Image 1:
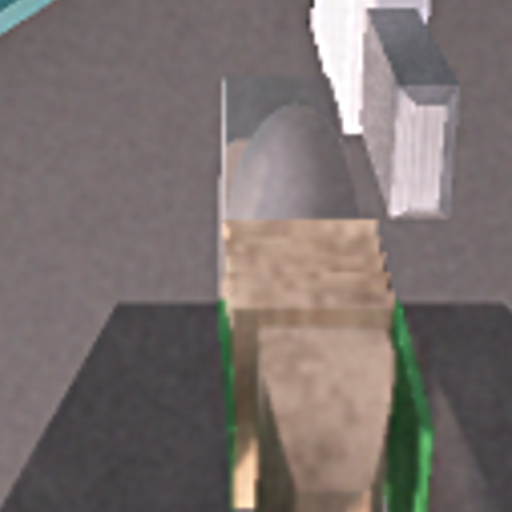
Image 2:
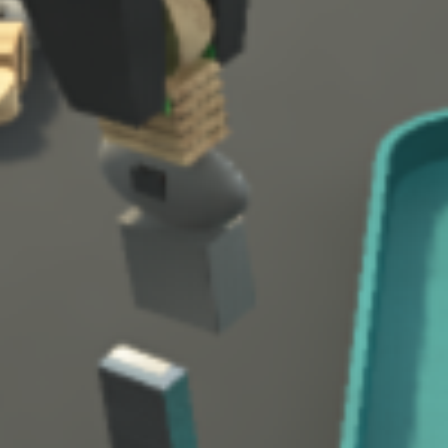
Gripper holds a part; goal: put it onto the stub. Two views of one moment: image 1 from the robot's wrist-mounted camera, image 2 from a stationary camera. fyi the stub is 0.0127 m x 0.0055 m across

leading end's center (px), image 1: [274, 165]
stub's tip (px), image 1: [426, 158]
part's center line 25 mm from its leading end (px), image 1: [291, 290]
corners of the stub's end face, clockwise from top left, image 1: [414, 105], [445, 105], [437, 209], [407, 209]
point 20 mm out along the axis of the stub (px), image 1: [462, 243]
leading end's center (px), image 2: [195, 305]
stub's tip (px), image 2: [140, 360]
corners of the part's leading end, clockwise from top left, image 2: [133, 307], [172, 276], [258, 304], [219, 336]
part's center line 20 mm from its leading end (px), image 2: [176, 195]
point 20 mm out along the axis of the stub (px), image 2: [123, 250]
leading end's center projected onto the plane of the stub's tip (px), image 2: [197, 313]
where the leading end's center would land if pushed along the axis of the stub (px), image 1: [273, 159]
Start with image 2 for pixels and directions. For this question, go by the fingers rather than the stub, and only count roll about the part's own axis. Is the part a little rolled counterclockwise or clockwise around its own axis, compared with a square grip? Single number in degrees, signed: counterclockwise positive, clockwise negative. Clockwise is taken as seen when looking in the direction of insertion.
0
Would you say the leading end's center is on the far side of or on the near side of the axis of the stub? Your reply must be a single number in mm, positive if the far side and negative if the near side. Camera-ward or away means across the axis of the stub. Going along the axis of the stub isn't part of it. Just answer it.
10.2
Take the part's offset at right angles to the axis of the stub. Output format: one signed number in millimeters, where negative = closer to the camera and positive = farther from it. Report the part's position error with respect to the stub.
10.2
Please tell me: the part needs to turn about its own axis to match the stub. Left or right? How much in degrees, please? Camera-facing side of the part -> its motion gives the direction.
0 deg
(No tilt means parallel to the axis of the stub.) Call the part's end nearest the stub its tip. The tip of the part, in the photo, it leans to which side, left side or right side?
right
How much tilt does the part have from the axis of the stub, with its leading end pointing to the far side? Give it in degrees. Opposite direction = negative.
-1
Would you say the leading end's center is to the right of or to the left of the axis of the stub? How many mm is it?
9.4 mm right
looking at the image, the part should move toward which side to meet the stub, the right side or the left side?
the left side
